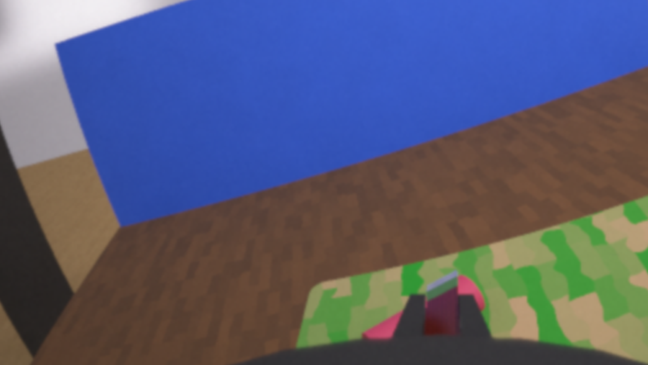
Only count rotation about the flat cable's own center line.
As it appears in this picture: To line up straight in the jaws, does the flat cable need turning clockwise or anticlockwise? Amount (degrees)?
clockwise, 31°
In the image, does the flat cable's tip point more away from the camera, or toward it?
away
